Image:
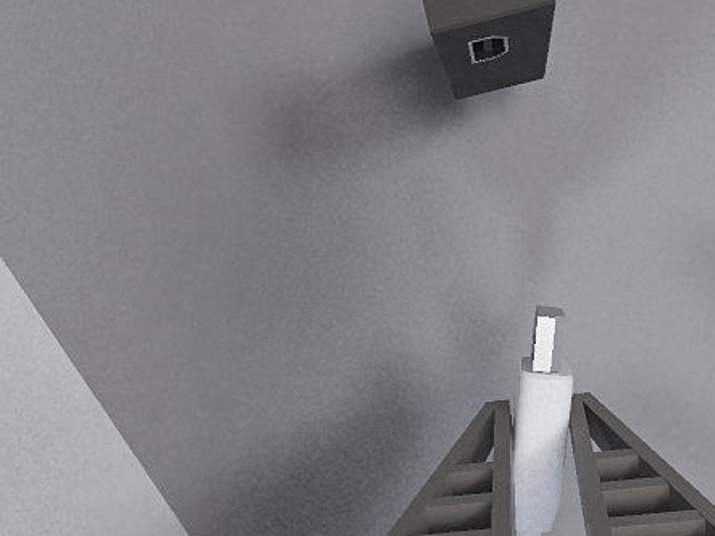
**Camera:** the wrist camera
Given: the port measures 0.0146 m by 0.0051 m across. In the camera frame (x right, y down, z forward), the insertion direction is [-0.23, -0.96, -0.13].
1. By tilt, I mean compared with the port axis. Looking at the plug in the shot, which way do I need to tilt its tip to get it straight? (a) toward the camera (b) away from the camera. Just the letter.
b
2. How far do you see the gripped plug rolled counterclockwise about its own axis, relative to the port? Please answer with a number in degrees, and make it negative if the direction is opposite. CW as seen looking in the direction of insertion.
0
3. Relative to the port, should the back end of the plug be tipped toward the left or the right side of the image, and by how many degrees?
Toward the right side, 19 degrees
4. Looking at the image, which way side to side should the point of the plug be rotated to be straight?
Left
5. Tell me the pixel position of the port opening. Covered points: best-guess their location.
[489, 48]
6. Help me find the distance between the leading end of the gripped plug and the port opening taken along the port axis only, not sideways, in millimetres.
42.4 mm
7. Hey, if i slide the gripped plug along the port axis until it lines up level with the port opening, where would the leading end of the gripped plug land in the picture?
[488, 44]
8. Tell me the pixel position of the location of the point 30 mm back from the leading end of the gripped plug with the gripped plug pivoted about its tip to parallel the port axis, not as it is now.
[592, 488]
